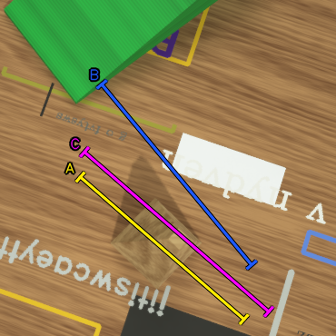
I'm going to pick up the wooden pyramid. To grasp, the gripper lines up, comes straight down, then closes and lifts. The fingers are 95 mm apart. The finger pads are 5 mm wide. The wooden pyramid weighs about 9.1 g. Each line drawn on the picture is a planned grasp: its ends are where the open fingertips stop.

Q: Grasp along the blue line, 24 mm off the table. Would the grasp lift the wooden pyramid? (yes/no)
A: no
